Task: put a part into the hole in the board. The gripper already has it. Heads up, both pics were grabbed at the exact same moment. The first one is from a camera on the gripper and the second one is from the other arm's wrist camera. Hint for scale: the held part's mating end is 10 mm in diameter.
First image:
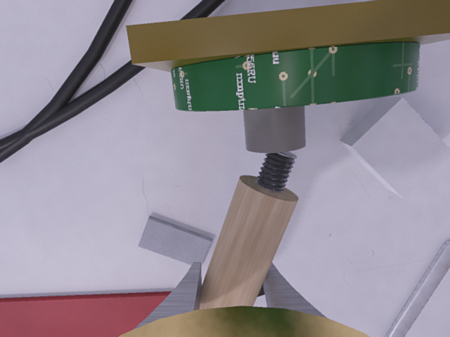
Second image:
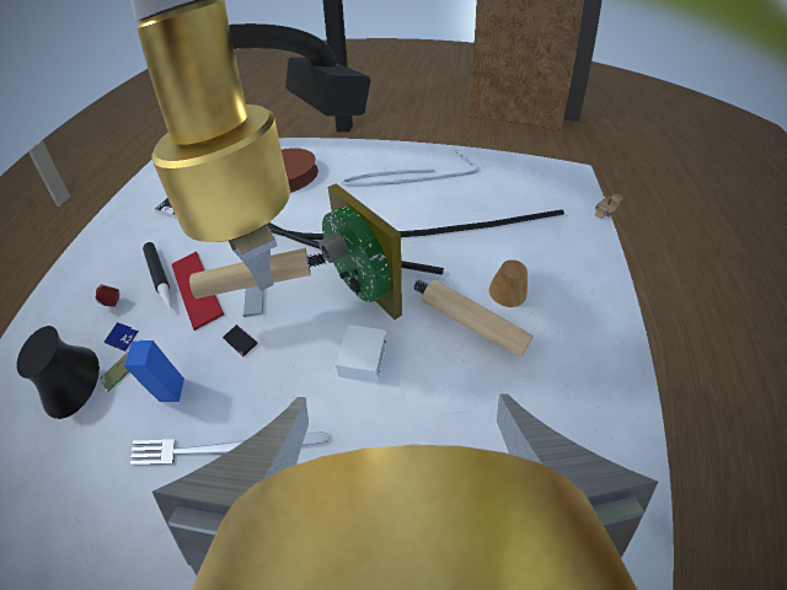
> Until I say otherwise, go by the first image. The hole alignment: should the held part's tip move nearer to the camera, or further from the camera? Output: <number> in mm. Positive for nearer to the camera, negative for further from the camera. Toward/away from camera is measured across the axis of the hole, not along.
3.2
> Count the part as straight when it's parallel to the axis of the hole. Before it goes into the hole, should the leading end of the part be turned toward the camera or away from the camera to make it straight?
toward
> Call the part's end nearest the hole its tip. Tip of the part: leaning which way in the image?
Right
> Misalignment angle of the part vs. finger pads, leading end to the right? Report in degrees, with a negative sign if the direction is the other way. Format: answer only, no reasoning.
19
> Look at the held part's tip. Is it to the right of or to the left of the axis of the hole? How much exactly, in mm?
Right, 2.2 mm
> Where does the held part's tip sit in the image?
(282, 151)
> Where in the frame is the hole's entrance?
(275, 146)
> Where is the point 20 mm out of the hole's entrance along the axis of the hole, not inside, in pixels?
(278, 207)
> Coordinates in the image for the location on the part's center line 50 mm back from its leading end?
(232, 282)
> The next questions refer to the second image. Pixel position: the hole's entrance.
(325, 252)
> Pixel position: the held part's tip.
(325, 258)
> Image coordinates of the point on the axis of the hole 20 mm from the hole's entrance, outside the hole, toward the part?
(301, 264)
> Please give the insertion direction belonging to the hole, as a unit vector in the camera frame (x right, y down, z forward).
[0.79, -0.48, 0.39]
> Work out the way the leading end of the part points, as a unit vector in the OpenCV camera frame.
[0.97, -0.20, 0.15]
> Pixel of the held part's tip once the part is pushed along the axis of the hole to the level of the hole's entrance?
(327, 256)
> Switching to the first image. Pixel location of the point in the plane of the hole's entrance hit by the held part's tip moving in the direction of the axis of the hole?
(282, 144)
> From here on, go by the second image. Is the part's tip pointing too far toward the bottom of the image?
Yes
